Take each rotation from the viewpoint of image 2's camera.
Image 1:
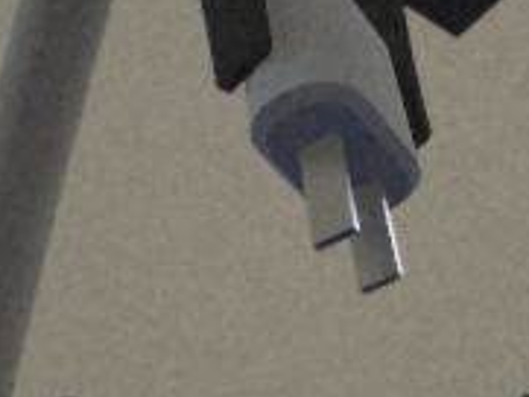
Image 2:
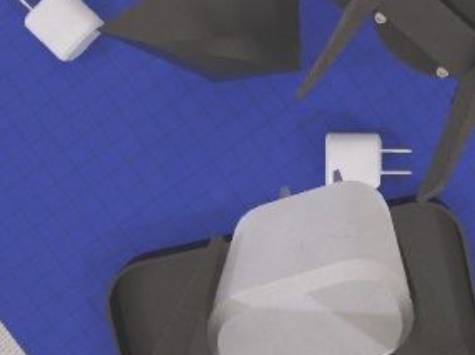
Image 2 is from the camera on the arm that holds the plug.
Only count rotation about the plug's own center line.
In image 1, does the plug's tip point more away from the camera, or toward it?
Toward
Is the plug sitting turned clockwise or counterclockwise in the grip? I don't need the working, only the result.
Counterclockwise
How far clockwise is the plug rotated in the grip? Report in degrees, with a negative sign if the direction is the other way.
-18.7
